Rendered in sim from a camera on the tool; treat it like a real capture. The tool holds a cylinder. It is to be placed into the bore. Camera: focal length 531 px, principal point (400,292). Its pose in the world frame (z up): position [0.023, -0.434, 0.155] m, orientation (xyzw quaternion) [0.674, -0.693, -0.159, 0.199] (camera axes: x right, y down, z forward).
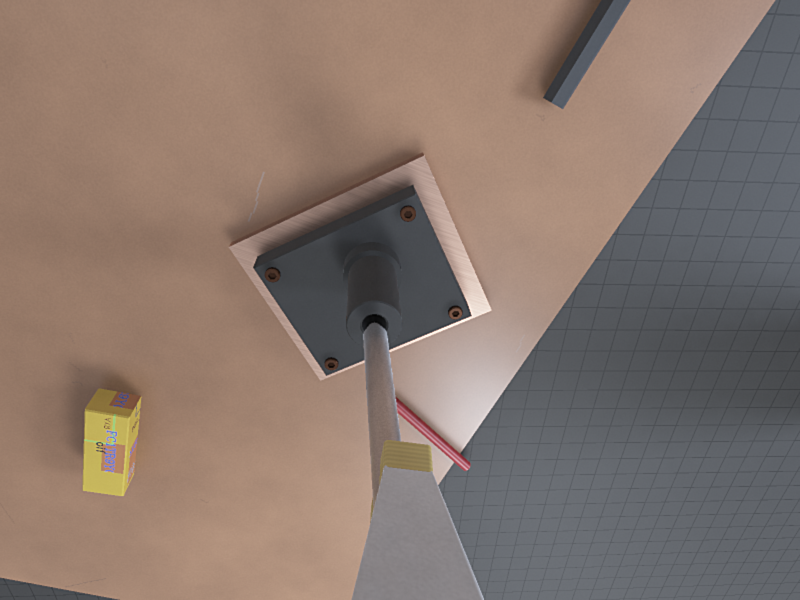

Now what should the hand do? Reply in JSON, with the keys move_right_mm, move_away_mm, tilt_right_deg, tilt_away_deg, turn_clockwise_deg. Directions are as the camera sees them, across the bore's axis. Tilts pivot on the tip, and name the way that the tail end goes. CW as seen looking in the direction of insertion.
{"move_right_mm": 0.0, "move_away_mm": -0.2, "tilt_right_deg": -2, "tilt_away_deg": 0, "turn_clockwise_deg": 0}
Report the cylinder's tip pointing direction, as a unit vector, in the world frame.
[0.00, 0.03, -1.00]
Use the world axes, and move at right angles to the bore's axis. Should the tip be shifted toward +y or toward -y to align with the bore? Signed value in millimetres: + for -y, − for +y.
0.0
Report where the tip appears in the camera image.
(374,327)
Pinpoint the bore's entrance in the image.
(374,325)
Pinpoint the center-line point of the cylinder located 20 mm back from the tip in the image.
(378,366)
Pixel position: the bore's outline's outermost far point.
(374,335)
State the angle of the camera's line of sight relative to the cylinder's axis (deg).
32.9
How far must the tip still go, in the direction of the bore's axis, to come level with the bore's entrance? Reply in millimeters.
1.1 mm
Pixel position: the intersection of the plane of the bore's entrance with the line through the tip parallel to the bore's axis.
(374,326)
